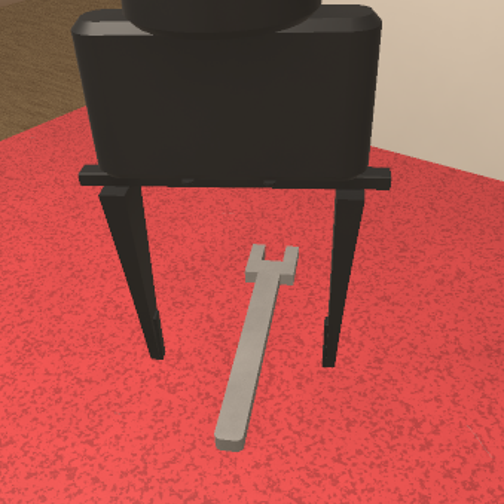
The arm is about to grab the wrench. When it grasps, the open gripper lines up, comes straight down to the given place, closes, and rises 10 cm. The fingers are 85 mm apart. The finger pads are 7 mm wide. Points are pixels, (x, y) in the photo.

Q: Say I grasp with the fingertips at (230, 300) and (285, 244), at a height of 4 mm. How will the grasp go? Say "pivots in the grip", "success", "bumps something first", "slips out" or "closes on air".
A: success
